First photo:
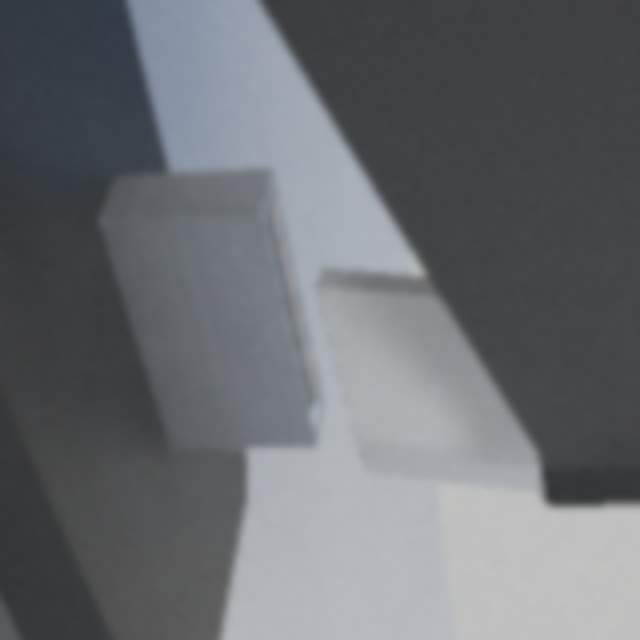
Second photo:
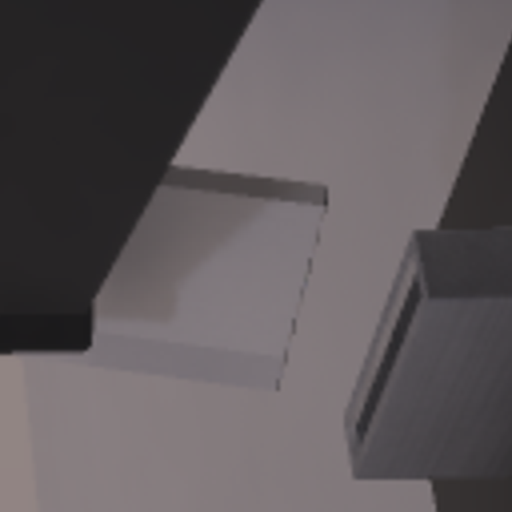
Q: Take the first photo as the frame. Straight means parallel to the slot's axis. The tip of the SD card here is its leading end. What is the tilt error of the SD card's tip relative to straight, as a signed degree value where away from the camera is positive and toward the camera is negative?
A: +8°

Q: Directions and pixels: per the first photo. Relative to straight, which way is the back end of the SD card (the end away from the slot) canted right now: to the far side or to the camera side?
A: Camera side

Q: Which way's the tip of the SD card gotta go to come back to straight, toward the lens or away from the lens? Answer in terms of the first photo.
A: Toward

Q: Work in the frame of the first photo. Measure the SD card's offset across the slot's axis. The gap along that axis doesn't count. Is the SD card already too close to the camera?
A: Yes

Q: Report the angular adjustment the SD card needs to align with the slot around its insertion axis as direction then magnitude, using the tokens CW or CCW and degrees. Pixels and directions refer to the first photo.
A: CW 5

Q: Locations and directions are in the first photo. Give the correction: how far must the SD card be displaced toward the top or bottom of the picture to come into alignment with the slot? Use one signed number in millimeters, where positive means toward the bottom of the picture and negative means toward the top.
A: -5.4 mm

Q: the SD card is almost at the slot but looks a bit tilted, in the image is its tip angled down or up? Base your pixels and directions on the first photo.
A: its tip is angled up.

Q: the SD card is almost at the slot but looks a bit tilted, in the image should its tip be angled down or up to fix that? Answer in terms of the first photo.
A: its tip should be angled down.

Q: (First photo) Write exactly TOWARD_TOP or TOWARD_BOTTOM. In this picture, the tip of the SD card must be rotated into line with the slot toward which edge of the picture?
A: TOWARD_BOTTOM
